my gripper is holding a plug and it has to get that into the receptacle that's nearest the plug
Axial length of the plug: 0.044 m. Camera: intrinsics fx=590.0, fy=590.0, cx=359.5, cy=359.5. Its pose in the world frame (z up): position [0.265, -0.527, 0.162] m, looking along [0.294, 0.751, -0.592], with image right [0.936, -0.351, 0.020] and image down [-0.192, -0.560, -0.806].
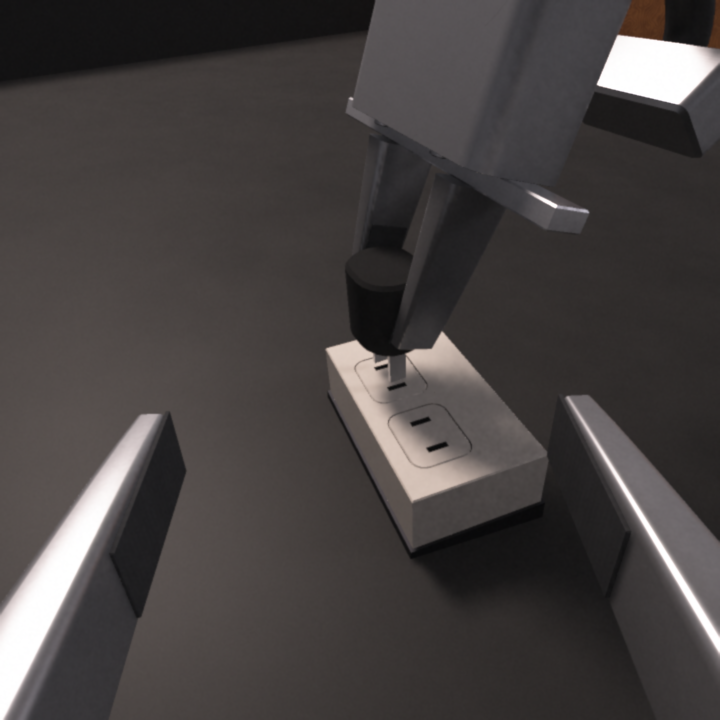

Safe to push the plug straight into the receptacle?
No. Turn the plug 4° clockwise, as seen from its tail end. Then guide it straight in.

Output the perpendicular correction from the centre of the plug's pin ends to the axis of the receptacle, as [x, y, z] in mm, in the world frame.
[0.1, 0.0, 0.0]

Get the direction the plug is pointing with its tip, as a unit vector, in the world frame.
[0.09, 0.00, -1.00]

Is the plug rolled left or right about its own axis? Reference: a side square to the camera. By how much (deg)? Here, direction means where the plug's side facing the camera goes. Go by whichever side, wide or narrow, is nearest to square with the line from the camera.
right, 25°

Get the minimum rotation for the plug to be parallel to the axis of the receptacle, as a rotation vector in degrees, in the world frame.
[0, 0, 0]

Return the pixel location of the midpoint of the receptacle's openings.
[390, 376]

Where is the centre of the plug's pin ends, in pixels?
[389, 369]

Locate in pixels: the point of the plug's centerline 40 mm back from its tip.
[385, 274]

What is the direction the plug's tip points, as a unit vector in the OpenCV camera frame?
[0.06, 0.79, 0.62]

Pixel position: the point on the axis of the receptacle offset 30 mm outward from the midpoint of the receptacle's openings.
[387, 308]

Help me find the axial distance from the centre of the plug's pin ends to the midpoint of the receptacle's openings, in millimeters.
3.1 mm

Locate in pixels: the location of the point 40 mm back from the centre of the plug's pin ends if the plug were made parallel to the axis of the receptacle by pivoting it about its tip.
[385, 274]

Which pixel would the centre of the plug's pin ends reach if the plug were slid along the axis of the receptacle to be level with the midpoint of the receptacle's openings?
[389, 376]
